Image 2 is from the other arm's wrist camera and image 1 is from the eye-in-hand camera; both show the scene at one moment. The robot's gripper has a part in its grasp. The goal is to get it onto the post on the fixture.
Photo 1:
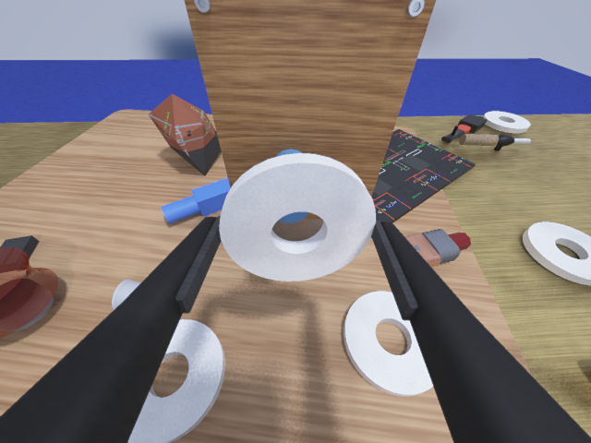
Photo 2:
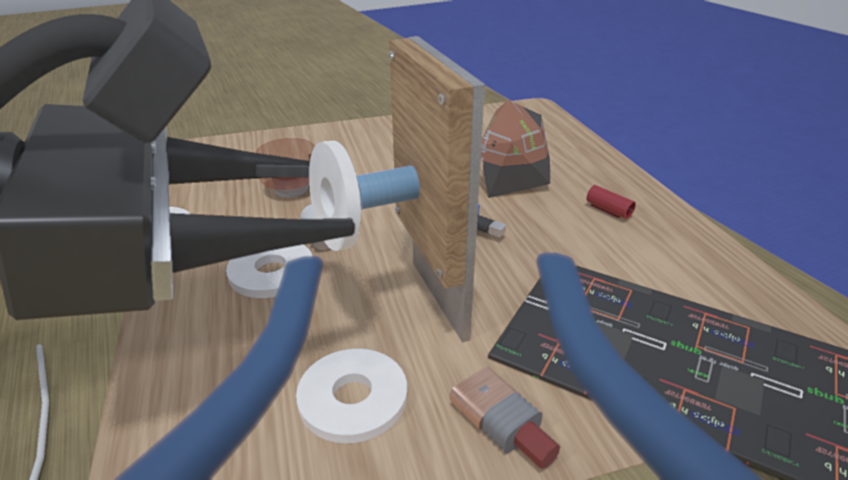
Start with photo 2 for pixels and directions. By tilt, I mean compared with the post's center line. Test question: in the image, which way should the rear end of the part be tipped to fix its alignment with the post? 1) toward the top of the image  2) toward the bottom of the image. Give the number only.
2

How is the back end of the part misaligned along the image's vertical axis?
Tilted up

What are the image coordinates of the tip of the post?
(357, 193)

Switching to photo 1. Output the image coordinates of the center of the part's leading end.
(297, 222)

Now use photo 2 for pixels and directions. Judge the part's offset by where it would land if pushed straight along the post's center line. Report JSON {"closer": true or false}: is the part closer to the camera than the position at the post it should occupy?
{"closer": true}

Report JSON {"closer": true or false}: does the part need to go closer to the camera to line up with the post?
{"closer": false}

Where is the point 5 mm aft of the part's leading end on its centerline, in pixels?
(329, 196)

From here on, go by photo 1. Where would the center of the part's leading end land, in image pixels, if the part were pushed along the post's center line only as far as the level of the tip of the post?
(298, 203)

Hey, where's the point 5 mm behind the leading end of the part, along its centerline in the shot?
(298, 231)

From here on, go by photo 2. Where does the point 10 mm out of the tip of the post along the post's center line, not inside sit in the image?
(337, 196)

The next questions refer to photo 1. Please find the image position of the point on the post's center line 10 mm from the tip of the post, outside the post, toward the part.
(286, 228)

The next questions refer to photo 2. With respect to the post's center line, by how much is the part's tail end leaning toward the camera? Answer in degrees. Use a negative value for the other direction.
10

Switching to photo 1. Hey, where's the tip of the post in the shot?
(288, 208)

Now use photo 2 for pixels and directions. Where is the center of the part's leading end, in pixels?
(339, 195)

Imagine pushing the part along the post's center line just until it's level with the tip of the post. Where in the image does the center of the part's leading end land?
(359, 191)

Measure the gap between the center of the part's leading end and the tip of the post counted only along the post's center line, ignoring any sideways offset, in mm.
9 mm

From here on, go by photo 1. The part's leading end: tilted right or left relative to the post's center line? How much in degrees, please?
left, 7°

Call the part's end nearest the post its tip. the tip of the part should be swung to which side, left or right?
right
